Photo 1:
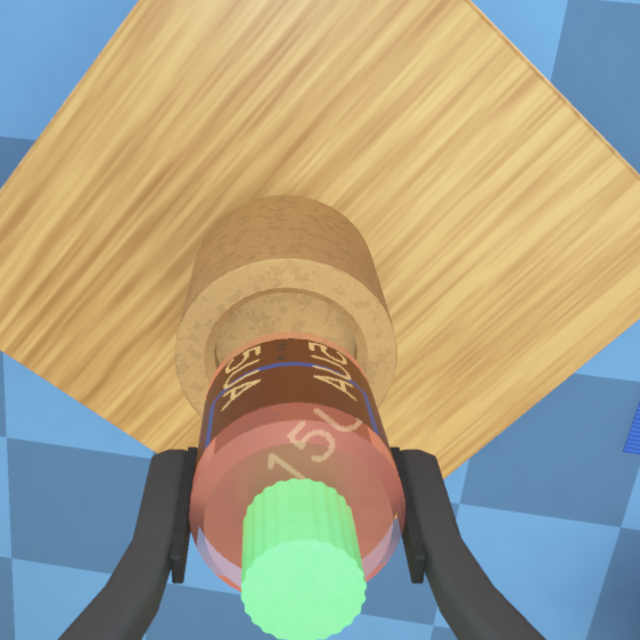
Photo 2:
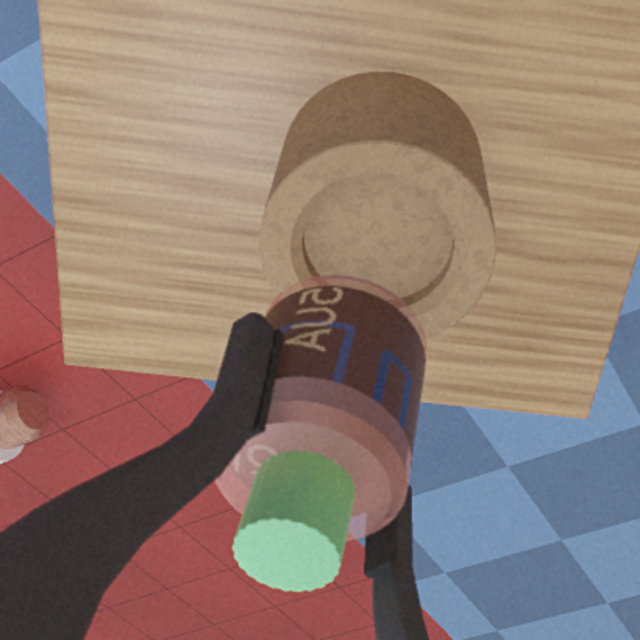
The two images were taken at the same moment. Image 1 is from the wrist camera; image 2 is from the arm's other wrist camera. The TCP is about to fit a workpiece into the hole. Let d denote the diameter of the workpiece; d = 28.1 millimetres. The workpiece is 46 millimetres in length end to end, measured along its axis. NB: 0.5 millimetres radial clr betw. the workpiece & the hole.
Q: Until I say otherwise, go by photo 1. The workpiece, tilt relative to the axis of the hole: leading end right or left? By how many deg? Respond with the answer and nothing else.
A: left, 1°
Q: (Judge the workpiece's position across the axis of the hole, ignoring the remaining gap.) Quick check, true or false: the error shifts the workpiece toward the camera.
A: True
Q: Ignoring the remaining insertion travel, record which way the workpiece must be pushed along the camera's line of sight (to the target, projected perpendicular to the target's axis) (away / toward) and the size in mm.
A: Away, 5.8 mm
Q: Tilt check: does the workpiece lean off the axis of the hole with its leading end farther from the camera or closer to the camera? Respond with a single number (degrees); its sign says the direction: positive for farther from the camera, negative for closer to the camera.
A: 7
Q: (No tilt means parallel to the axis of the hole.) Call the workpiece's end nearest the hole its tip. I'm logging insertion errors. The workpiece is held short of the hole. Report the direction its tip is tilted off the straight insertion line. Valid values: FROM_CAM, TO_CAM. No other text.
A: FROM_CAM
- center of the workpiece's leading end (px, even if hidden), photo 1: (288, 404)
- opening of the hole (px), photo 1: (285, 361)
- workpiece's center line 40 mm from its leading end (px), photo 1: (300, 557)
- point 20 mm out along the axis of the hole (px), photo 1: (287, 419)
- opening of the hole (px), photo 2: (377, 252)
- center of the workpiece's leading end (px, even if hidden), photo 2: (345, 337)
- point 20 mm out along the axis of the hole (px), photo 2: (375, 309)
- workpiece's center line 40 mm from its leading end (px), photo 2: (296, 521)
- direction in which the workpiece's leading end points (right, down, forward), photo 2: [0.11, -0.56, 0.82]
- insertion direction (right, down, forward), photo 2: [0.00, -0.52, 0.85]
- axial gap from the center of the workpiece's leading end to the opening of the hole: 23.6 mm
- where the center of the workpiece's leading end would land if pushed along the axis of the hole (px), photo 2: (352, 266)
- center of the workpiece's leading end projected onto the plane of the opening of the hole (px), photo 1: (286, 336)
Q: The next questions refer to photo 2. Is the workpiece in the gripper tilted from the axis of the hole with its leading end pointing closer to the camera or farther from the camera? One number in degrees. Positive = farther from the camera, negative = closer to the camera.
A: -4
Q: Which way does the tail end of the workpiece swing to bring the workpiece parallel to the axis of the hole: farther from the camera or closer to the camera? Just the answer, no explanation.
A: closer
